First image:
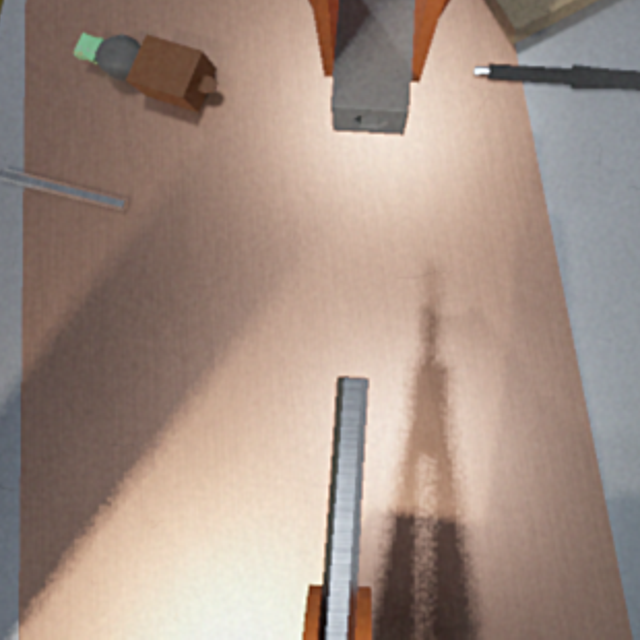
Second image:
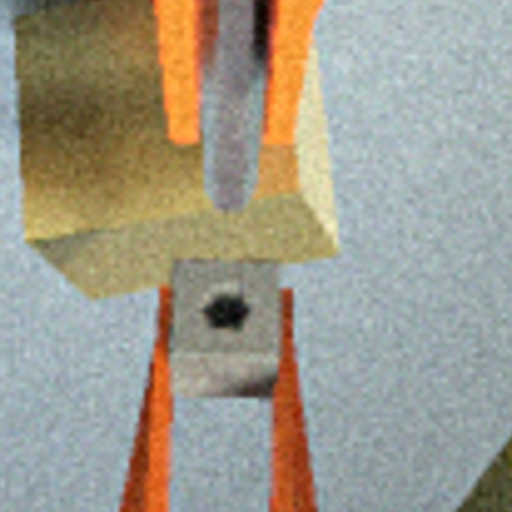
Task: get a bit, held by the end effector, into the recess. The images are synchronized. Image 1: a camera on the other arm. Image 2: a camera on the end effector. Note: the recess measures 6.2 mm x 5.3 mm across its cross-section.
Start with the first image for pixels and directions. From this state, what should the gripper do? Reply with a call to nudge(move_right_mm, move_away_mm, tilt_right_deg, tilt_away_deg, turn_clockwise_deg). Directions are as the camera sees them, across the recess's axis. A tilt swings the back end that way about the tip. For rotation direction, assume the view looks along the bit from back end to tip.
nudge(0.0, 0.0, 0, 0, 0)
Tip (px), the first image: [353, 376]
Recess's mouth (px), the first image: [369, 122]
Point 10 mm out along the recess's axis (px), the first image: [366, 172]
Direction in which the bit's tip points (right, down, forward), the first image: [0.06, -0.95, 0.32]
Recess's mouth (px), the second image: [226, 308]
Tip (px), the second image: [229, 189]
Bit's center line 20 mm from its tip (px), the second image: [232, 117]
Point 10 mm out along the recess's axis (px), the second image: [226, 286]
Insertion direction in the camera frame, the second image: [-0.03, 0.26, 0.96]
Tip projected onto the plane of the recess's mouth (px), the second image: [226, 308]
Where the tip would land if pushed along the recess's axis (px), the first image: [369, 122]
